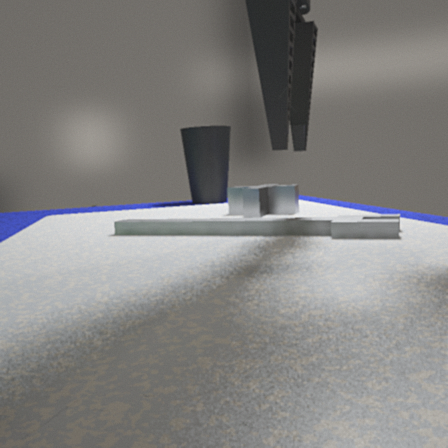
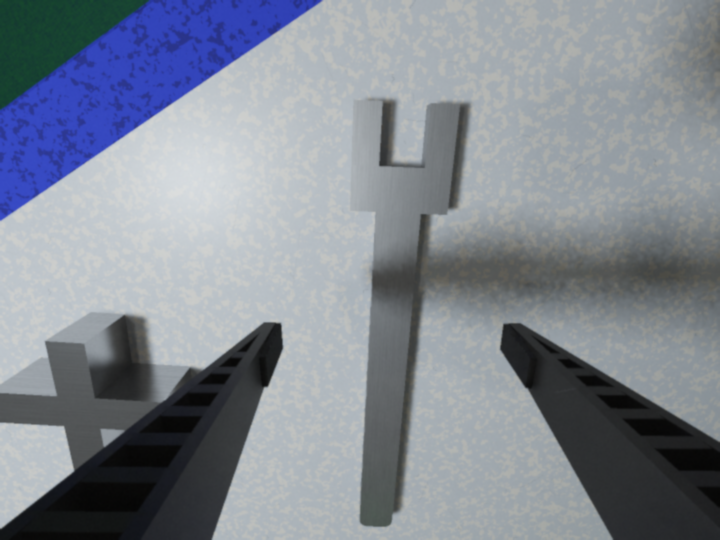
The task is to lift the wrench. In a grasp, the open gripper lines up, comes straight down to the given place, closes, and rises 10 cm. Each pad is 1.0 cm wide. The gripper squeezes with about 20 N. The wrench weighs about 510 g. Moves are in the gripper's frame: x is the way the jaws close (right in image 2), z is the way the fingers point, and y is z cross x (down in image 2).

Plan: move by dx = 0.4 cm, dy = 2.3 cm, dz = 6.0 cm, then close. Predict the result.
It's held firmly, and lifts cleanly.

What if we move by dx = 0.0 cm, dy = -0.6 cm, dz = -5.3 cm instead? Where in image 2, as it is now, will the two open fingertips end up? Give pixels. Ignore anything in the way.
[230, 429] and [591, 431]

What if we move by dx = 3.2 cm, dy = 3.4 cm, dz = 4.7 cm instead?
[370, 351] and [524, 351]
